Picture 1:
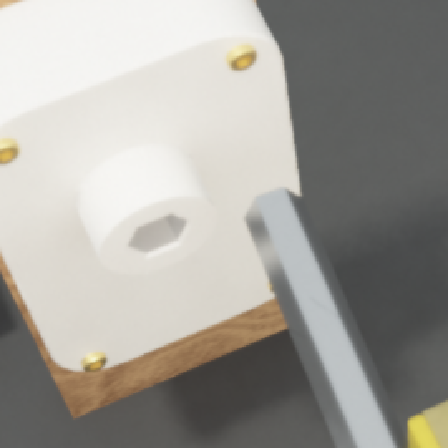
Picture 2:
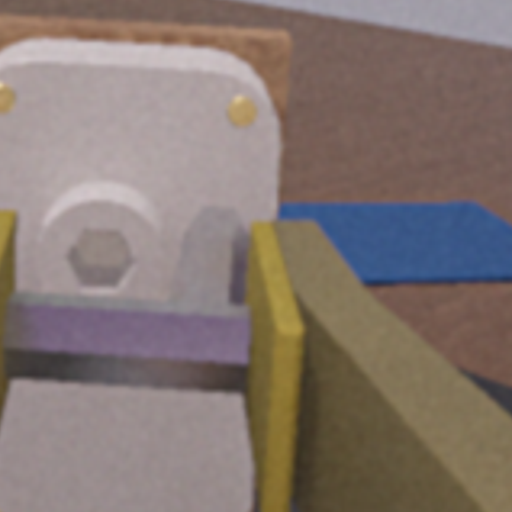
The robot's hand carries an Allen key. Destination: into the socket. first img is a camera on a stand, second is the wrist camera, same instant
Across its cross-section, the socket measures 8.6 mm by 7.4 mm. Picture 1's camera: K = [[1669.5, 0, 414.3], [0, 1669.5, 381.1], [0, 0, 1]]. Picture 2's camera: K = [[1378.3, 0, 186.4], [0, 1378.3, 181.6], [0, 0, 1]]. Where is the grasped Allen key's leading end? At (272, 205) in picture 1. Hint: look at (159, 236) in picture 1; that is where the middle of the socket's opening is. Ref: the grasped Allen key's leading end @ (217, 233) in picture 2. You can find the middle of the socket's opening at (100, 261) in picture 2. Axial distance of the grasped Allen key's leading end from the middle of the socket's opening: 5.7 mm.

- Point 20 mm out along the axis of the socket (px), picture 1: (218, 361)
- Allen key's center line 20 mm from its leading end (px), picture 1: (324, 331)
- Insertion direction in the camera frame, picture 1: [-0.43, -0.82, 0.37]
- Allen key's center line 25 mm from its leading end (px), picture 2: (210, 282)
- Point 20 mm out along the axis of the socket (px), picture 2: (94, 317)
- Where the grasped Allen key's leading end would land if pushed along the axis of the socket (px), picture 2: (215, 220)
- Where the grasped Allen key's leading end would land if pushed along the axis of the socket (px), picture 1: (254, 170)

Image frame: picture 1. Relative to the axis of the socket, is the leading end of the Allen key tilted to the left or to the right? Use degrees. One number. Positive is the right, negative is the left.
4

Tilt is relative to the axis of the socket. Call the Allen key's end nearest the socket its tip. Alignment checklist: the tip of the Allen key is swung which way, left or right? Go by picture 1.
right

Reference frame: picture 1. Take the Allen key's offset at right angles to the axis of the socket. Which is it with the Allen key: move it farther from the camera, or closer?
Move it farther from the camera, 4.5 mm.

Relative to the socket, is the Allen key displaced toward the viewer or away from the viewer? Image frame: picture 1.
Toward the viewer

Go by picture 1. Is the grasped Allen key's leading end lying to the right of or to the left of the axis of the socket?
Right

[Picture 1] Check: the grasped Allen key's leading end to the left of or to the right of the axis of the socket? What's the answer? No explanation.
Right

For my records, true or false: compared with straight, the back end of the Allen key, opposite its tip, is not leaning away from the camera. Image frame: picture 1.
True

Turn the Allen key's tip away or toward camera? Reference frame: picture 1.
toward

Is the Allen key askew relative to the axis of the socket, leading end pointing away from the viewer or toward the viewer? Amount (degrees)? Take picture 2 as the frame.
5 degrees away

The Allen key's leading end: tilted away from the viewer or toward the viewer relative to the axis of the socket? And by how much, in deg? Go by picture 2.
5 degrees away
